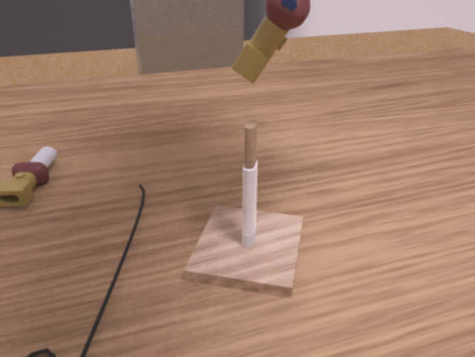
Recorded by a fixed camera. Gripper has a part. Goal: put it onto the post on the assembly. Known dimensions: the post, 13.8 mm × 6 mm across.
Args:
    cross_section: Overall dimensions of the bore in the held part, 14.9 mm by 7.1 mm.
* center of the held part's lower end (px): (246, 71)
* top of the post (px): (251, 123)
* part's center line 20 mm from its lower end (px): (266, 40)
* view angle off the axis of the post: 68°
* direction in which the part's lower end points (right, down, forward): [-0.52, 0.68, 0.51]
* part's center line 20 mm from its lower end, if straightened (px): (246, 33)
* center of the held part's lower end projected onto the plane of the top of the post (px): (245, 120)
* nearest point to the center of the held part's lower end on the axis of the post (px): (252, 73)
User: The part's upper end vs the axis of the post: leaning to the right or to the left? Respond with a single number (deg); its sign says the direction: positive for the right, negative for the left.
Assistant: 31
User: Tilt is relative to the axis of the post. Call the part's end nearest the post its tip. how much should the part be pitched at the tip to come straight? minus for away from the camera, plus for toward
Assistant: +7°
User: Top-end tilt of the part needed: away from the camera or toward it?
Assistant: The top end needs tilting 7° away from the camera.
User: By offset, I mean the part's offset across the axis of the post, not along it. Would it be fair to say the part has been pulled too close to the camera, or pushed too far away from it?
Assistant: pushed
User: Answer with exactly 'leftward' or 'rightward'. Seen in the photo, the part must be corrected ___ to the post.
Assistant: rightward
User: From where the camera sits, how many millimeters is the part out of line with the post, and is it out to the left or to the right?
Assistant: 3.0 mm, to the left
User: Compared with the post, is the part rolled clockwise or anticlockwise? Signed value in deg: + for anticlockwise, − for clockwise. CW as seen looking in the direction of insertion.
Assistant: -1
